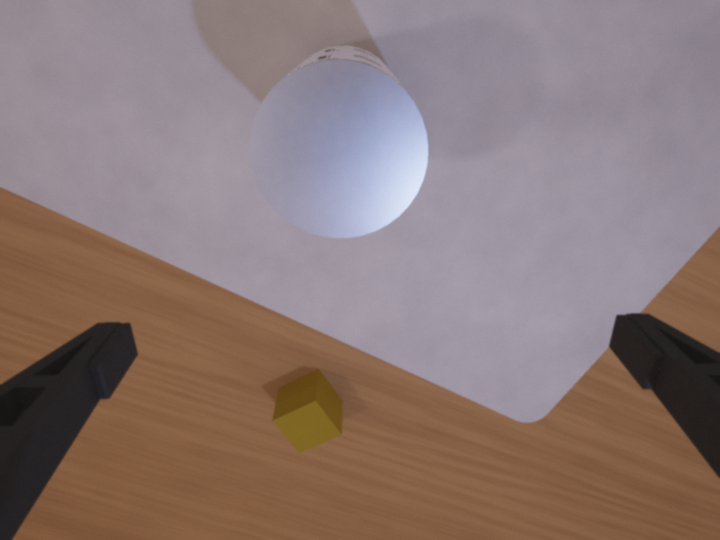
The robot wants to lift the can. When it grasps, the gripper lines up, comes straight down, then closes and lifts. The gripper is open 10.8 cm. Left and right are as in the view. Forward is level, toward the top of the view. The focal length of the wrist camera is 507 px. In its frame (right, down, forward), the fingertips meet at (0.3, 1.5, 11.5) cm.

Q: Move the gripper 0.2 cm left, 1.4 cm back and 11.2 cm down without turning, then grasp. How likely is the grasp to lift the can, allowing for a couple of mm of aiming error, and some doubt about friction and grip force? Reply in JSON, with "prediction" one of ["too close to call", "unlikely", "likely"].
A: {"prediction": "unlikely"}
